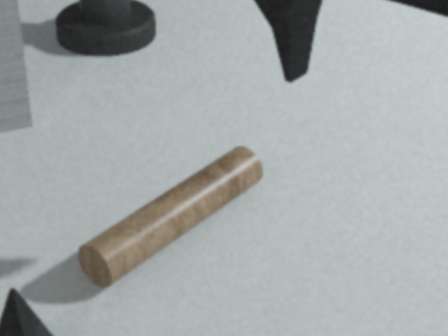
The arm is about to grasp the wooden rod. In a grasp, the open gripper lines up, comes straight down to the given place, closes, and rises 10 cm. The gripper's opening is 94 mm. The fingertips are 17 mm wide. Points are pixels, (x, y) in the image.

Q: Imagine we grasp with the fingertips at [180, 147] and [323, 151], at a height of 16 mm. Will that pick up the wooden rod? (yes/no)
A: no
